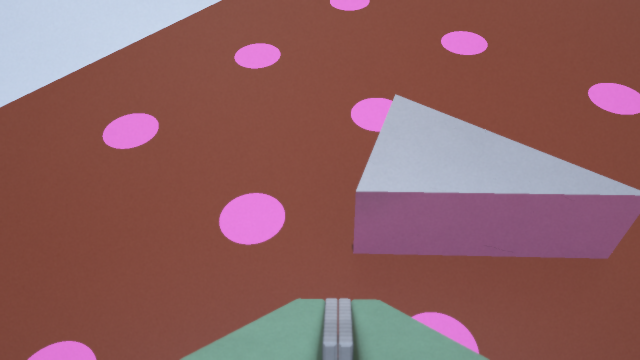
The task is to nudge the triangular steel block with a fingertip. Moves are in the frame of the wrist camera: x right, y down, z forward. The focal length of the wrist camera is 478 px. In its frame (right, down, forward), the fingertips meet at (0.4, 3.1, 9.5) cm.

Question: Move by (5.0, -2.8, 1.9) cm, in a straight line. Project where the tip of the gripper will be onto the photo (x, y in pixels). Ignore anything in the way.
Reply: (544, 193)

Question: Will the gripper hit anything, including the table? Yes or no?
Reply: Yes

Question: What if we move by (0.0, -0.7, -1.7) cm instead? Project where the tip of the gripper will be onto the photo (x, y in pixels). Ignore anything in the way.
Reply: (342, 333)
